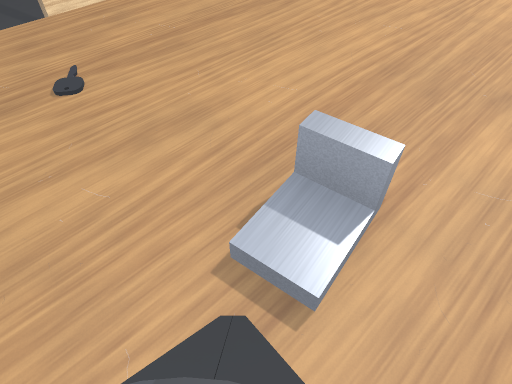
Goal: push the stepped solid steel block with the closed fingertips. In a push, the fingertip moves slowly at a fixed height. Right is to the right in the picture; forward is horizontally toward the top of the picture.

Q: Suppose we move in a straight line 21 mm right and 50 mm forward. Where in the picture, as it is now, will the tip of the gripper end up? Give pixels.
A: (276, 229)

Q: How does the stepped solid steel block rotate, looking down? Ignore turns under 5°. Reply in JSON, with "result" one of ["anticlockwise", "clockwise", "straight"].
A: {"result": "clockwise"}

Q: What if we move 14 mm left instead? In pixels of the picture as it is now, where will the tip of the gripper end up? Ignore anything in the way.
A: (200, 322)
